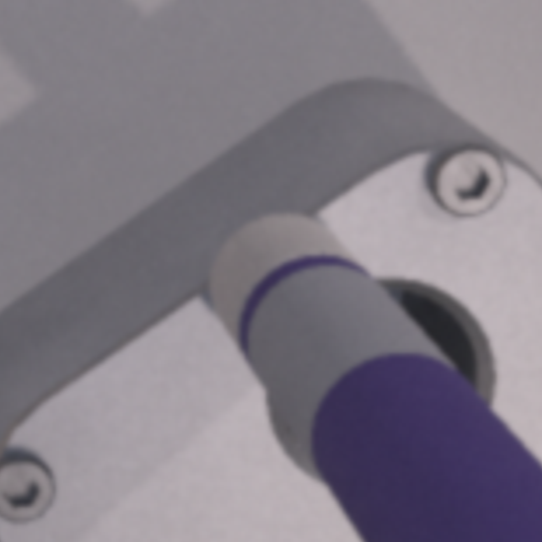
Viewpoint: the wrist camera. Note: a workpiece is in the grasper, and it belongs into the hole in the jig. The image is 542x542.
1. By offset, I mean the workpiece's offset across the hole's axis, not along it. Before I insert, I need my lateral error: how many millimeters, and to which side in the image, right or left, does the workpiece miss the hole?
10 mm, left
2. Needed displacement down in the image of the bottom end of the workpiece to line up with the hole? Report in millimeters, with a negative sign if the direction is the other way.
+10
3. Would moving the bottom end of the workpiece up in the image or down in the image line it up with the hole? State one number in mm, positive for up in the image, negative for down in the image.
-10
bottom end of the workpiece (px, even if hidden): (278, 279)
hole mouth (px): (380, 388)
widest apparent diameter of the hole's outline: 205 px
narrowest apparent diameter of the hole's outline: 185 px
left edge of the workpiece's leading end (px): (219, 279)
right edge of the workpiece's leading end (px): (336, 280)
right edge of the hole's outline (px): (481, 388)
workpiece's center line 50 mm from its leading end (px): (421, 467)
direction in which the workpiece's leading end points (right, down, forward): [0.03, -0.32, 0.95]
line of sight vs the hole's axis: 21.6 deg
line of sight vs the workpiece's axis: 18.7 deg
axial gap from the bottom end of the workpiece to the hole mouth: 0 mm
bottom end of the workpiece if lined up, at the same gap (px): (381, 388)
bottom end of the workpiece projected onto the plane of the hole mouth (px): (277, 279)
